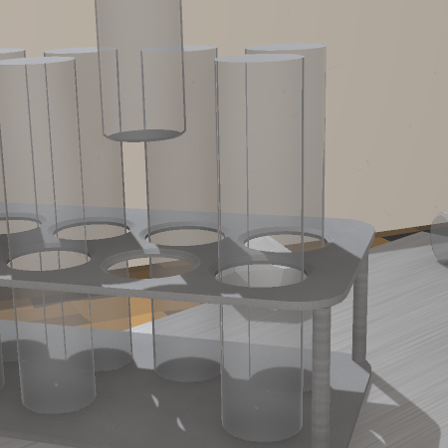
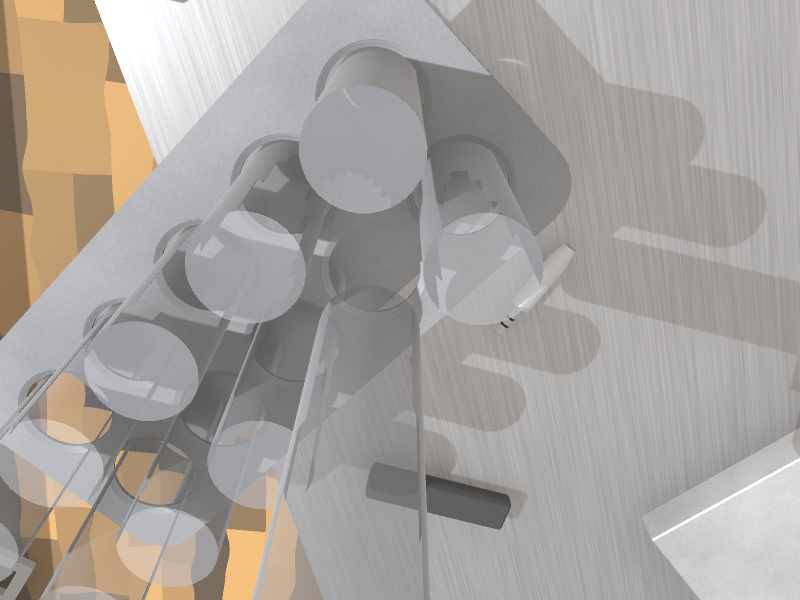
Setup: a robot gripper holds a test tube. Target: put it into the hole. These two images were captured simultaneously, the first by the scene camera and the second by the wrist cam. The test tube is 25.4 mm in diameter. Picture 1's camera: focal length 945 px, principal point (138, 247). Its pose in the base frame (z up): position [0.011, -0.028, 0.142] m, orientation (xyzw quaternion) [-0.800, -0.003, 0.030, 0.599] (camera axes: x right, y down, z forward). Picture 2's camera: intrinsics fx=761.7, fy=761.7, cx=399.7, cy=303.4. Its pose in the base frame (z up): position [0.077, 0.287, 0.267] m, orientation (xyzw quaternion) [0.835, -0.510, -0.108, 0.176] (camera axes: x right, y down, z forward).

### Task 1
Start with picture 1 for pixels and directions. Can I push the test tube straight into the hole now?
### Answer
Yes. It's lined up and straight, so push it straight in.
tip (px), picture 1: (144, 135)
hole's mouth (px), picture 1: (150, 262)
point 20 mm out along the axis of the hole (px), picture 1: (147, 200)
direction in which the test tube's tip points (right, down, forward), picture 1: [0.05, 0.96, 0.27]
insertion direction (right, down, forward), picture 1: [0.04, 0.96, 0.28]
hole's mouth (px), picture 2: (374, 271)
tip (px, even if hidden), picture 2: (369, 330)
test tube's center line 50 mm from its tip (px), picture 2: (357, 445)
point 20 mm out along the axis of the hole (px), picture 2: (372, 297)
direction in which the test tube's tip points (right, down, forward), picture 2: [0.01, -0.41, 0.91]
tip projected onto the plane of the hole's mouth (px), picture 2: (374, 271)
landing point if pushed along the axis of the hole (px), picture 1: (150, 262)
